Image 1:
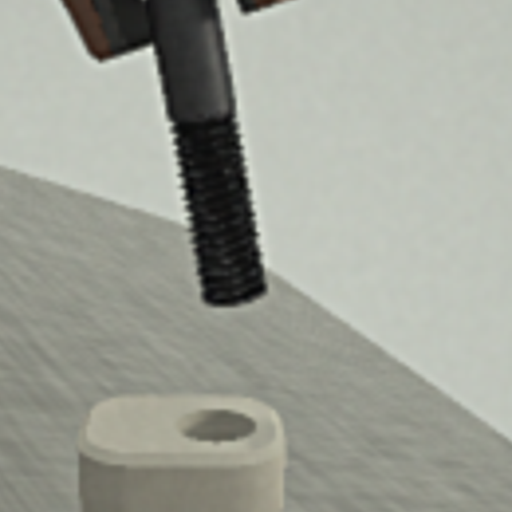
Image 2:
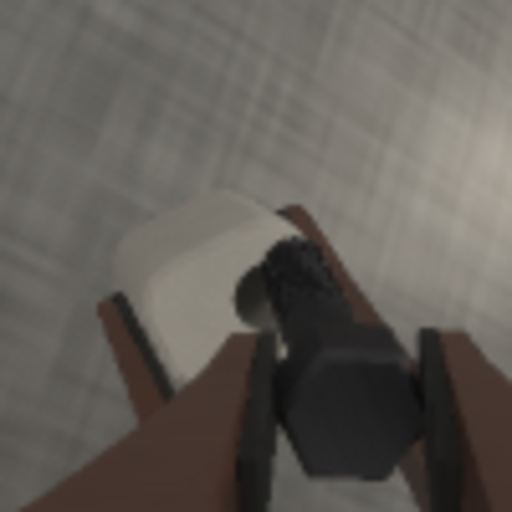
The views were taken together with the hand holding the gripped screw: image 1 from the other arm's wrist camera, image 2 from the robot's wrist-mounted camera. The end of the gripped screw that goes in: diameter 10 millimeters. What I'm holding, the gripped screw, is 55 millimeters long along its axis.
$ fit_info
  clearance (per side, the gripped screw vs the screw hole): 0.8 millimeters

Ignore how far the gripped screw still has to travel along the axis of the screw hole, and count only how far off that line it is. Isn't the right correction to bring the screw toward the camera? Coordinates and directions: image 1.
Yes

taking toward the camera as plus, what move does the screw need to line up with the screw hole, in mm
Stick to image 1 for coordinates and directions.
+7.9 mm

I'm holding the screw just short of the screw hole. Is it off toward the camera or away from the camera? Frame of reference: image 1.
It's off away from the camera.

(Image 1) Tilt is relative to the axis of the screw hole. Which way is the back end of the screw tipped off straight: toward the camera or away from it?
The back end is tipped toward the camera.

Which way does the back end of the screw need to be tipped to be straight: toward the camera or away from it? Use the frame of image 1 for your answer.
The back end needs to be tipped away from the camera.

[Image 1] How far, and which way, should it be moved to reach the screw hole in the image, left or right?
2.5 mm left

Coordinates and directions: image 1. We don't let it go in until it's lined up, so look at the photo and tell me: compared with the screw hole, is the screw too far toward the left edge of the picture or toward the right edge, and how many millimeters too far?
Toward the right edge, 2.5 mm

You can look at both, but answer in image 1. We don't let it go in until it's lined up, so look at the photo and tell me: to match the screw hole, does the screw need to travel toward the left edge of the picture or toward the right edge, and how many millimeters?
Toward the left edge, 2.5 mm

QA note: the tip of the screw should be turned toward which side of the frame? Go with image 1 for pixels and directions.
Left

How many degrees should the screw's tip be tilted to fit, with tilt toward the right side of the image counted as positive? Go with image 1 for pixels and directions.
-11°

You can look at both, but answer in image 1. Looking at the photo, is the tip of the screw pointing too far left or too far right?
It's pointing too far right.
